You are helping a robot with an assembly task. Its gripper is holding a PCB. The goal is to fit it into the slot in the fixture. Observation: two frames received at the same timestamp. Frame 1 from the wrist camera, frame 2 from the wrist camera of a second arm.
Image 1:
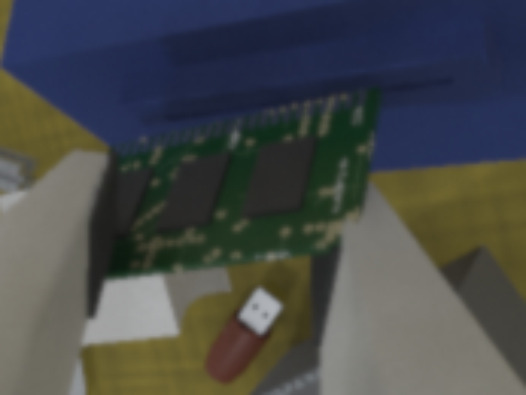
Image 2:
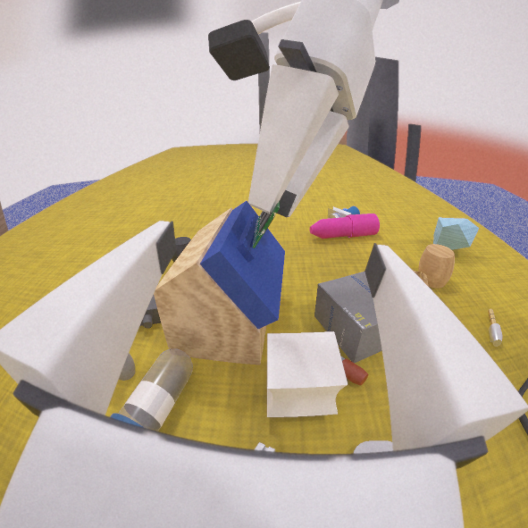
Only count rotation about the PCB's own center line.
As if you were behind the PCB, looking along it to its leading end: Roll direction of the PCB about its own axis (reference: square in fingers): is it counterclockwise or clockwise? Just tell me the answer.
counterclockwise
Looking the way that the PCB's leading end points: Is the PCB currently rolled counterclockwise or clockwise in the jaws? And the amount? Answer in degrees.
counterclockwise, 30 degrees
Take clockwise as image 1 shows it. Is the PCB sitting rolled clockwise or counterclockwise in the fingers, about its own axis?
counterclockwise
